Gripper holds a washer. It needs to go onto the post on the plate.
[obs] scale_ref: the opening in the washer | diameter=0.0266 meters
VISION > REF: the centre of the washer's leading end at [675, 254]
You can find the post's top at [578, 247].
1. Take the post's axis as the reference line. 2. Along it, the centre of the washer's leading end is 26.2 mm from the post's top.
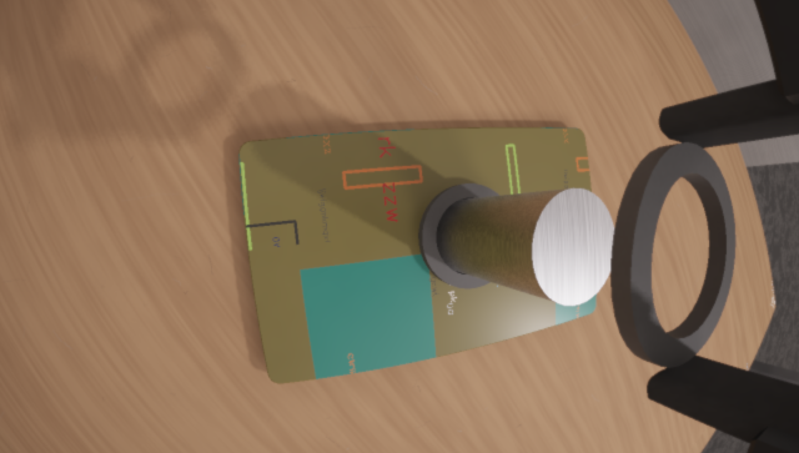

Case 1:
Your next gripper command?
It's lined up and straight, so slide it straight on.
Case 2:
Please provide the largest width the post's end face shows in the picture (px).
117 px
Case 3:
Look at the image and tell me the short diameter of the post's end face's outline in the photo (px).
82 px
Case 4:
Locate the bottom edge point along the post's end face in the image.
[570, 305]
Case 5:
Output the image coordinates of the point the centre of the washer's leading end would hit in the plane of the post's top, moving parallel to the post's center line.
[578, 245]
